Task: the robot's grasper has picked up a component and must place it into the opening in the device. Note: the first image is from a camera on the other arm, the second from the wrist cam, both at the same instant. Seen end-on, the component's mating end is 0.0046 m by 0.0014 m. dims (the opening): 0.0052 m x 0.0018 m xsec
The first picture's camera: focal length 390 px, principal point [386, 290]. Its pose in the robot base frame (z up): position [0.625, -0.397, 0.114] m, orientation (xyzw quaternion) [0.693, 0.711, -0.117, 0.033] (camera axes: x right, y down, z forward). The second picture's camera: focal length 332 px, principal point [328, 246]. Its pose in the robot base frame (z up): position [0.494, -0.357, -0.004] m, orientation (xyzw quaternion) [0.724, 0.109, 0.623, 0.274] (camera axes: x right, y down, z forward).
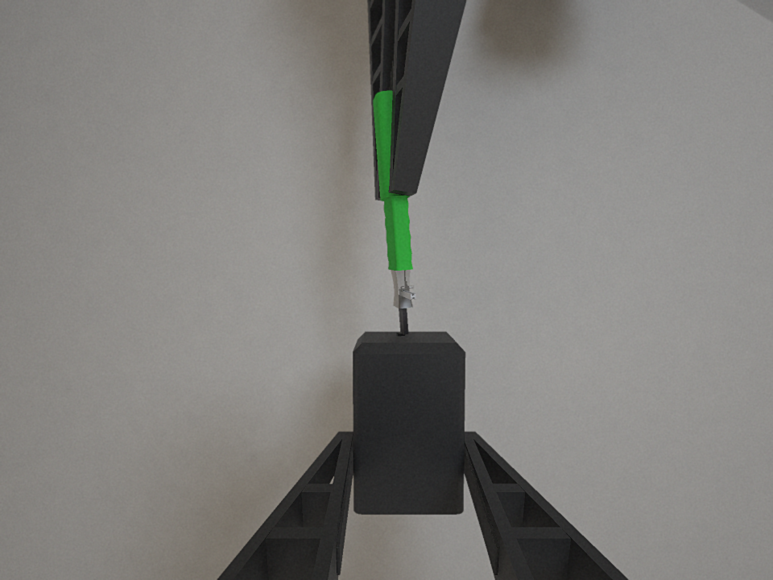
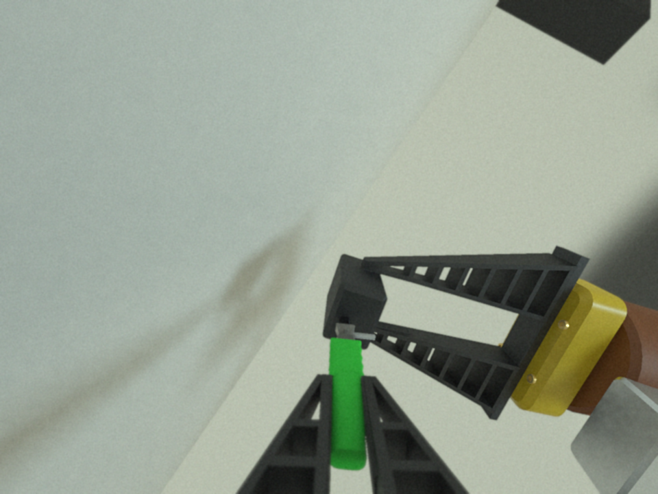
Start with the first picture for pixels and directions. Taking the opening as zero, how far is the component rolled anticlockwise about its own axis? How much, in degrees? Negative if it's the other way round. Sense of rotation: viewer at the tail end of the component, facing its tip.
11.5

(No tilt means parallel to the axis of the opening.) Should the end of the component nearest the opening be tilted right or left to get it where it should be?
left

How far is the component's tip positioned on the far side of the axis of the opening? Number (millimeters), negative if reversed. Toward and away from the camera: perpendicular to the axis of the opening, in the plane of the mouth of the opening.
0.9

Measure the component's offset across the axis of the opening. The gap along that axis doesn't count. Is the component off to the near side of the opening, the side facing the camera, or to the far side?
far

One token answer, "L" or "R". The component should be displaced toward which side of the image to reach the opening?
L

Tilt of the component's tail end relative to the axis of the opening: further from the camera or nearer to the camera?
nearer

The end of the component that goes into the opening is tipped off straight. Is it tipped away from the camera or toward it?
away

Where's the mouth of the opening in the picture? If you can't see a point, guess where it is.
[400, 334]

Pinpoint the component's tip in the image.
[404, 333]

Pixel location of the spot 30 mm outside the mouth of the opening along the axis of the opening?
[400, 224]

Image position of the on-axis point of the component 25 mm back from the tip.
[398, 242]

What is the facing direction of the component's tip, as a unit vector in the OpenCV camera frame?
[0.08, 0.99, 0.10]

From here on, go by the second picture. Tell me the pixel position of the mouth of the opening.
[345, 320]

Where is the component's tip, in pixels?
[344, 317]

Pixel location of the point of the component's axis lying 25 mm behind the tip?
[345, 357]

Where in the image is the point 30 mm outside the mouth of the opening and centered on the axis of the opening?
[346, 364]

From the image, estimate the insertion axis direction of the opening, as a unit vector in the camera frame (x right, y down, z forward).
[0.04, -0.28, 0.96]

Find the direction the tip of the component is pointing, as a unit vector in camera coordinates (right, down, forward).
[0.03, -0.36, 0.93]

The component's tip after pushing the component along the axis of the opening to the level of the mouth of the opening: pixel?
[344, 317]

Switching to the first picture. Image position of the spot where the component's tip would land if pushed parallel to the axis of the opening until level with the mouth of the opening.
[404, 333]

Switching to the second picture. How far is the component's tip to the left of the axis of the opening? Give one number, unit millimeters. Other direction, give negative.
0.5

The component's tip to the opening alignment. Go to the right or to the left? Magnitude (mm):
0.5 mm right
